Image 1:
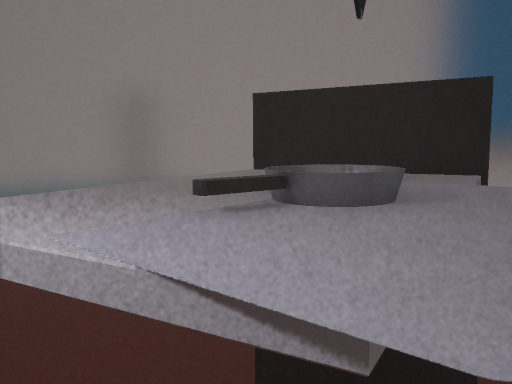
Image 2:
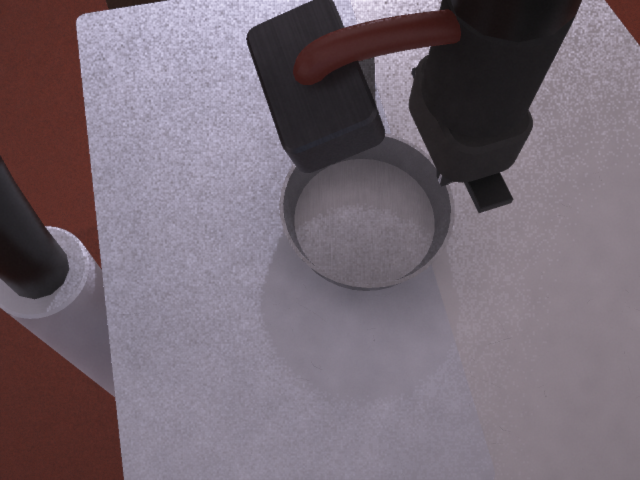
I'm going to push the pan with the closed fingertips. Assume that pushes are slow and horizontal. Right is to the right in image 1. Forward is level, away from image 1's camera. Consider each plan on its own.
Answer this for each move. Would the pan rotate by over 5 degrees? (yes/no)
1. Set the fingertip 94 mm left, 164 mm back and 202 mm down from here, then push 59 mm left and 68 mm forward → yes
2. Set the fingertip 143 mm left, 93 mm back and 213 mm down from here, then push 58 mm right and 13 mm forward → no
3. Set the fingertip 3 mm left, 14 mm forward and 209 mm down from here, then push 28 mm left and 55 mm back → no
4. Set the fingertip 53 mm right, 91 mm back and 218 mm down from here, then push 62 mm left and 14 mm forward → no
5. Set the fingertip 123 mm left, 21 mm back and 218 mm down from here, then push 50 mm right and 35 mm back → no
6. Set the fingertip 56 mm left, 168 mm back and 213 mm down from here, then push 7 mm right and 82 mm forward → no
